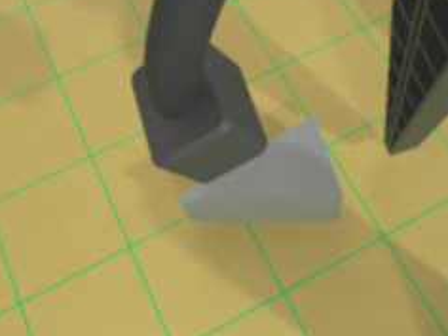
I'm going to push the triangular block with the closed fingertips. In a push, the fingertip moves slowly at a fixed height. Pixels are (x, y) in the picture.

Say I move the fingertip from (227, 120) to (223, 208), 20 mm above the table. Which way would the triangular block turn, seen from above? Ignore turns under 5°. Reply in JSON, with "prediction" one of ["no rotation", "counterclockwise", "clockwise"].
{"prediction": "counterclockwise"}
